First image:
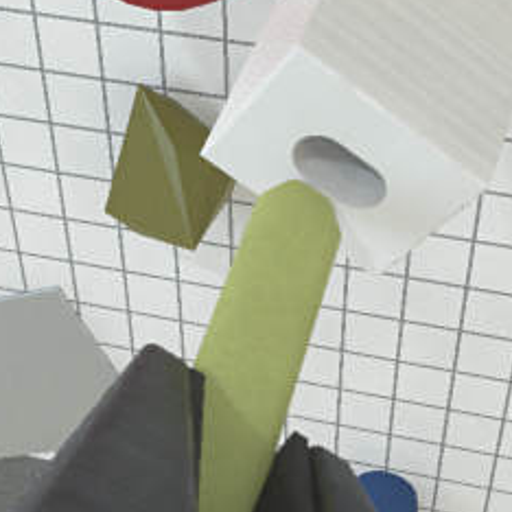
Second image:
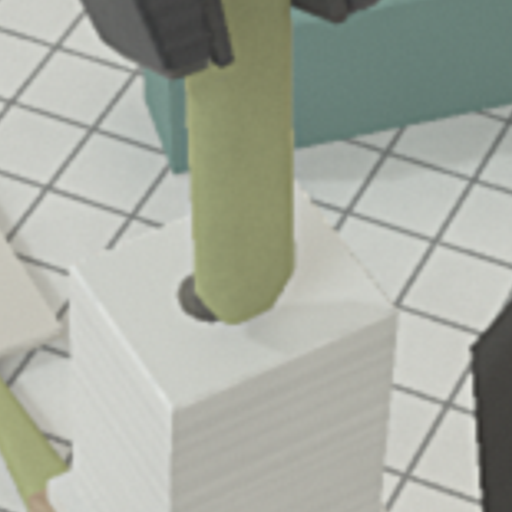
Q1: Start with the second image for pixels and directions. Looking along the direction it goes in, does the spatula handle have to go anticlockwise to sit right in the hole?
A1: No

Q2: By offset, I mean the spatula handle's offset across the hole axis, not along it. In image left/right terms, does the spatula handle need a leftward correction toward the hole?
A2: Yes

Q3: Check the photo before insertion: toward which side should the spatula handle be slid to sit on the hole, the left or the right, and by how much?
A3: The left, 1 mm

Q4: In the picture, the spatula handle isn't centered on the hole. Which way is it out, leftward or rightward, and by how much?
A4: Rightward, 1 mm

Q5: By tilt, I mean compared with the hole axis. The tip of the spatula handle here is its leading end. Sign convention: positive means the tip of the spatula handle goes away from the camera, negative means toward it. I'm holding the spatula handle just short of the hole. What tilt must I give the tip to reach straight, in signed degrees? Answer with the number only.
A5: 5

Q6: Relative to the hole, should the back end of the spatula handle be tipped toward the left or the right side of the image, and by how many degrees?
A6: Toward the right side, 3 degrees

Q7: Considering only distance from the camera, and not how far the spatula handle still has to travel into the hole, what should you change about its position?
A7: Move it farther from the camera
